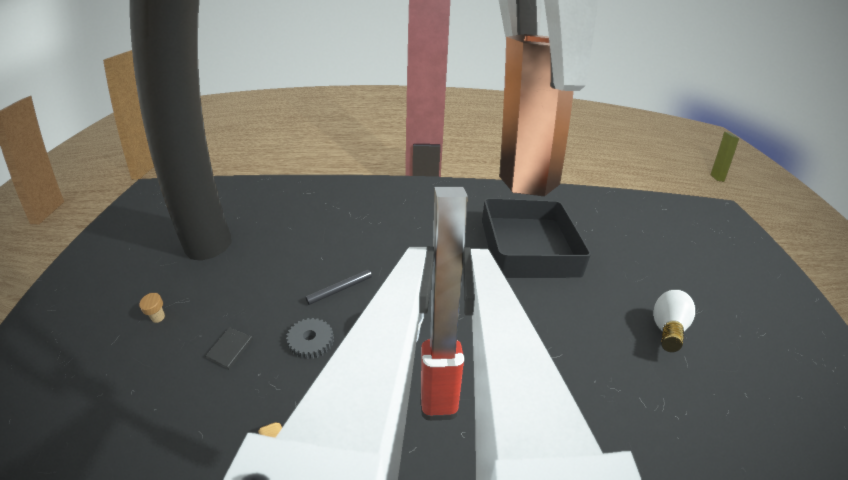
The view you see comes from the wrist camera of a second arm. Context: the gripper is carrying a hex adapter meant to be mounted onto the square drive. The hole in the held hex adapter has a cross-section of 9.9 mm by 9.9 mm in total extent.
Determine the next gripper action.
Tilt the hex adapter's tail end 12.4° away from the camera, pivoting on its leading end. Roll it 19.1° counterclockwise, as seen from its tail end. Move the hex adapter 25.2 mm left and 8.4 mm toward the camera. Then push it straight on.

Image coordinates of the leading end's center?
(529, 181)

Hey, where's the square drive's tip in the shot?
(450, 191)

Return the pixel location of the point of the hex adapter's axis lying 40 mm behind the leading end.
(541, 61)

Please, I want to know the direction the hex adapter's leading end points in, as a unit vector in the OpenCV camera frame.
[0.04, 0.78, 0.62]

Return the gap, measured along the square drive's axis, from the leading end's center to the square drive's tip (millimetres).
3.2 mm

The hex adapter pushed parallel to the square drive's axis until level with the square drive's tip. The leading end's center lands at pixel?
(528, 190)

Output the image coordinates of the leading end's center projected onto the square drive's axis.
(451, 182)
